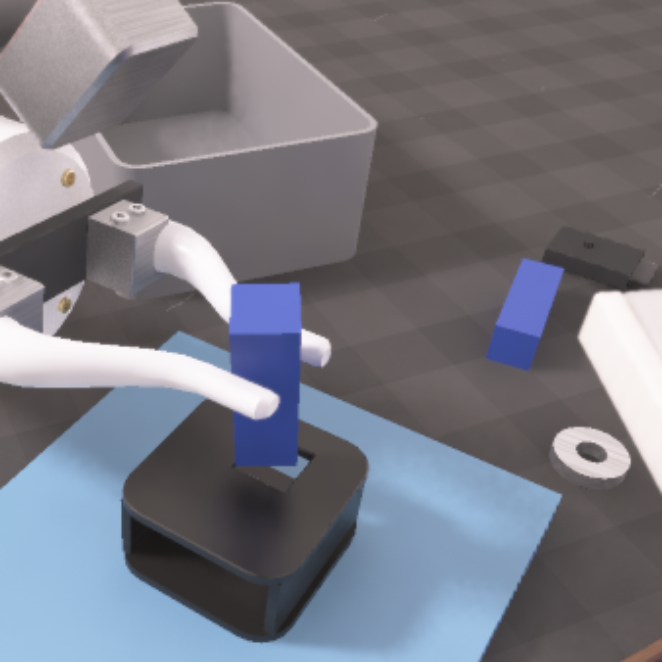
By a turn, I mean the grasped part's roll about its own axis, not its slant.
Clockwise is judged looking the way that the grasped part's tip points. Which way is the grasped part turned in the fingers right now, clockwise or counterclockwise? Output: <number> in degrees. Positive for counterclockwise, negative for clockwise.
30
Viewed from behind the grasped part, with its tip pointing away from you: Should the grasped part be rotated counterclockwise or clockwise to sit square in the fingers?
Clockwise
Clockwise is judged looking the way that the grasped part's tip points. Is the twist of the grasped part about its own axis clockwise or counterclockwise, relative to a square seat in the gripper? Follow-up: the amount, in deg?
30 deg counterclockwise
